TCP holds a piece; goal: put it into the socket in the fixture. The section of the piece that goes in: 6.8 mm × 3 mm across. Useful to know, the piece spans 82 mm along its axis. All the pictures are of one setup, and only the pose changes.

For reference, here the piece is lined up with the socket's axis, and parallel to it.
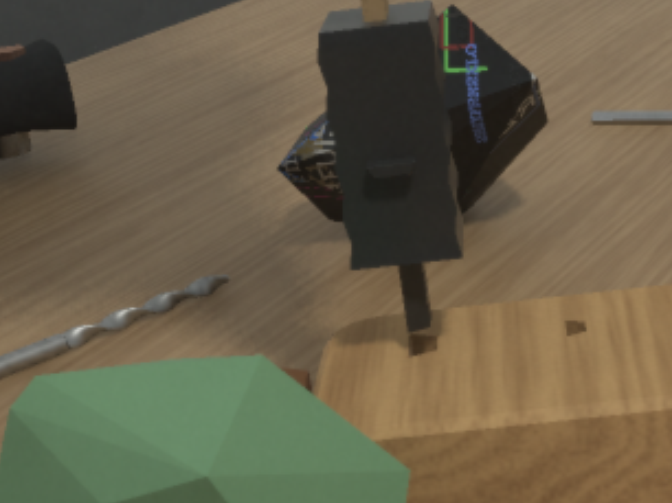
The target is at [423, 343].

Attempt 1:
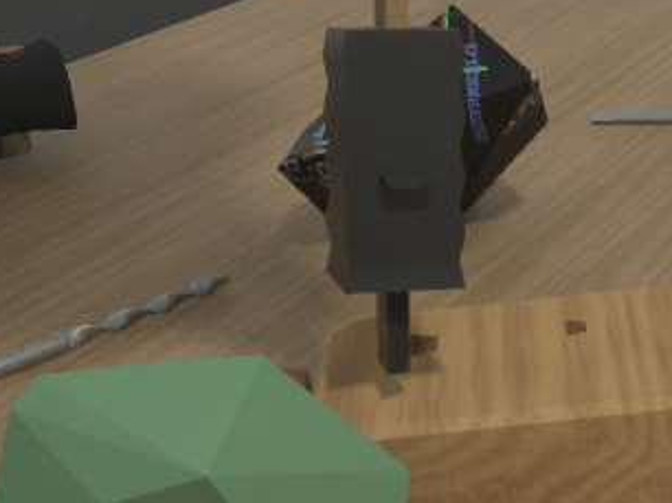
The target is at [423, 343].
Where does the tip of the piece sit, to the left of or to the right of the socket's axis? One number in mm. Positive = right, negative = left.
-4

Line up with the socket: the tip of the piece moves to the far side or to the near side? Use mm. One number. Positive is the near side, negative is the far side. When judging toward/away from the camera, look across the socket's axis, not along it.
-16

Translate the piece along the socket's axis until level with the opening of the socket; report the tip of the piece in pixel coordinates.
[398, 396]

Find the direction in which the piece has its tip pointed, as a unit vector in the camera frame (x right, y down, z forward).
[0.00, 0.98, 0.19]

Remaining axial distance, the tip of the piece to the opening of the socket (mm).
4 mm

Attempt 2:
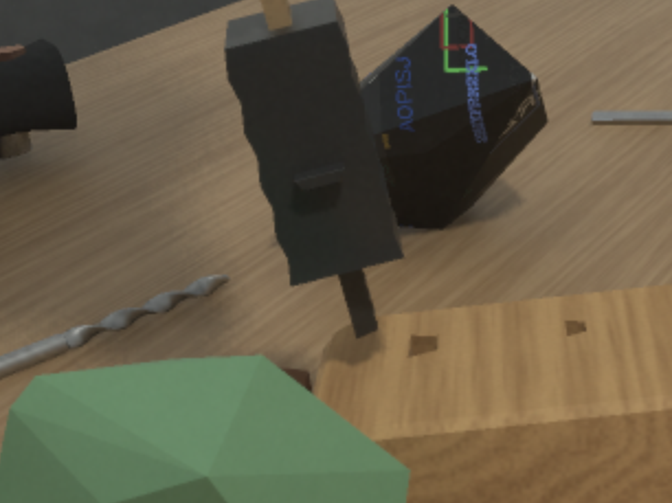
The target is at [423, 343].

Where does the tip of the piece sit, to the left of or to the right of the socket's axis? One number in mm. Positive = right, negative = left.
-7

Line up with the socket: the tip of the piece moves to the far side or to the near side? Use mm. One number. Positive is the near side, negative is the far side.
-4

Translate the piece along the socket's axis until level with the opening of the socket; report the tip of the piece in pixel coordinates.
[372, 364]

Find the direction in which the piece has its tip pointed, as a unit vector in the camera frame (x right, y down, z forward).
[0.21, 0.88, 0.41]

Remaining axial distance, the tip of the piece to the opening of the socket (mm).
6 mm

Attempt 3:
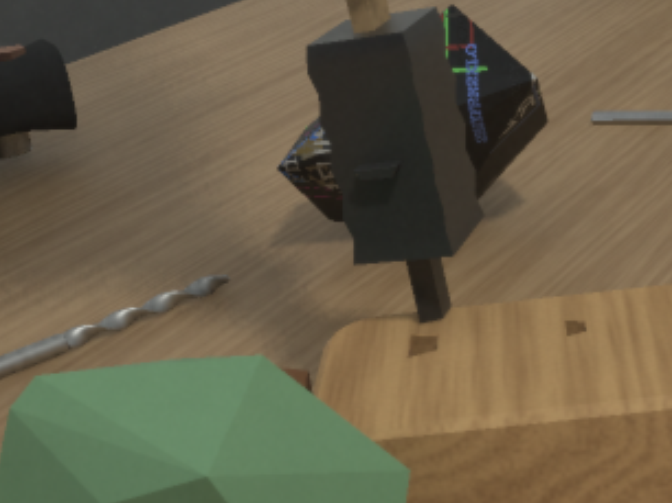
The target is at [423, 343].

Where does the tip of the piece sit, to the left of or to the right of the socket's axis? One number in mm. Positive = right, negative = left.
3

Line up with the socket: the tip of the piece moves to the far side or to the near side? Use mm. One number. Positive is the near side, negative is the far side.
9

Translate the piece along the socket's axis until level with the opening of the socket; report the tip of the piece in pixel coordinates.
[437, 315]

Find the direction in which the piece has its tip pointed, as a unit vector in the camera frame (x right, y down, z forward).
[0.19, 0.92, 0.35]

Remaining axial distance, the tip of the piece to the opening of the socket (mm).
0 mm
